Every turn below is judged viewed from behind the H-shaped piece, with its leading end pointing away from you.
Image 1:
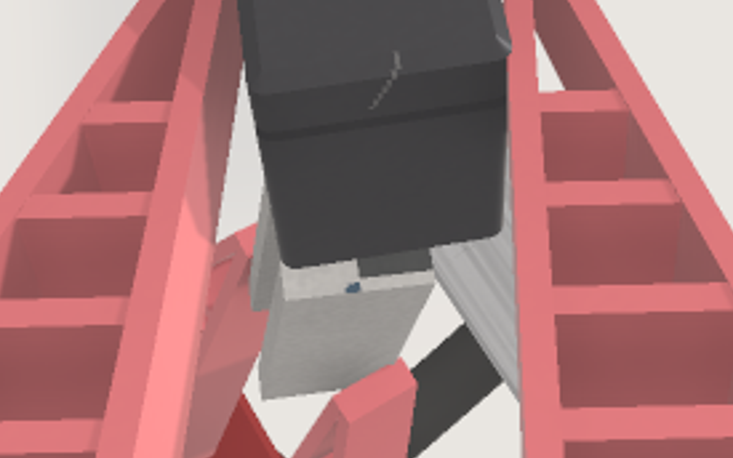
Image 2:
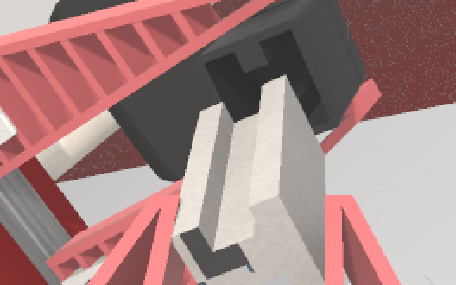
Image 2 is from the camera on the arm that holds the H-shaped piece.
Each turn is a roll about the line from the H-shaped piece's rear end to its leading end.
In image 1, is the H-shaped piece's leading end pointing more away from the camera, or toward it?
toward
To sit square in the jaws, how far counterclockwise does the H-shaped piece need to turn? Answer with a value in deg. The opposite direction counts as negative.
-24
